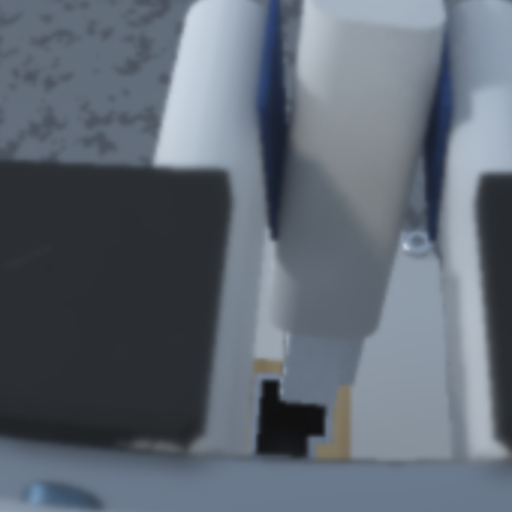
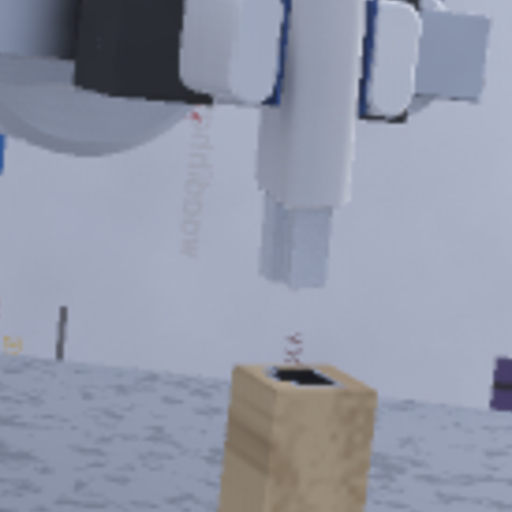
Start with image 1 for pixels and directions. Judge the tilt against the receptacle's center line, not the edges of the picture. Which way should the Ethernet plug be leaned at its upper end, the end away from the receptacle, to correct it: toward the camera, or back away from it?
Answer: Toward the camera

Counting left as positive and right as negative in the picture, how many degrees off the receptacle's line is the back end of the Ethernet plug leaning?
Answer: -6°

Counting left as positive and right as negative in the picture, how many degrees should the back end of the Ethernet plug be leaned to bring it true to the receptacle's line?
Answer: 6°

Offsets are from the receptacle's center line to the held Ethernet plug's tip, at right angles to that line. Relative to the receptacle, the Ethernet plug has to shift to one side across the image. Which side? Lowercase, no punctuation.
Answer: left

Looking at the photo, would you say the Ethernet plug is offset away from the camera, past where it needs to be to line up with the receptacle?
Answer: No

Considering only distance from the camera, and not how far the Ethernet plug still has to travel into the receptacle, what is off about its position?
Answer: It is too close to the camera
